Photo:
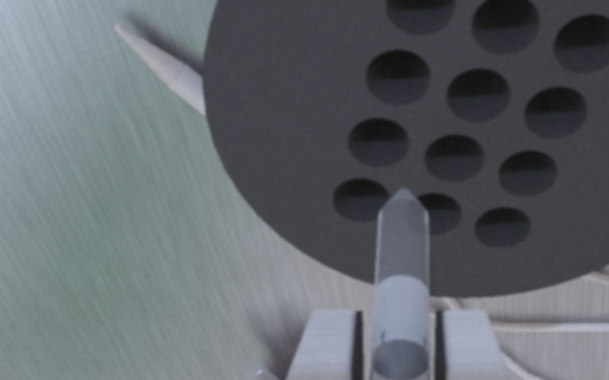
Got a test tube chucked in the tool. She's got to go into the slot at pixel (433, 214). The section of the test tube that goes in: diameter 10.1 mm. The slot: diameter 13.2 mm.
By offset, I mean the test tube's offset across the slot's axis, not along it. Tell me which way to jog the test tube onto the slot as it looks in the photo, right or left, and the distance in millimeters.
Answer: Right, 6.3 millimeters

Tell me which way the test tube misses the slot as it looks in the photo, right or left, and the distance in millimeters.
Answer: Left, 6.3 millimeters

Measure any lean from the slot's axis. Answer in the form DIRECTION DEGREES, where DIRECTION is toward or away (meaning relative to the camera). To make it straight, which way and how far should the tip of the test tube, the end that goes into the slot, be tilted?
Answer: toward 5.8

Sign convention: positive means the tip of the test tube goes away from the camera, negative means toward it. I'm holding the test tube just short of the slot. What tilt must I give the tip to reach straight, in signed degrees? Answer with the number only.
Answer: -5.8

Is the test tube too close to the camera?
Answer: Yes.

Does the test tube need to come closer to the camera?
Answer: No.
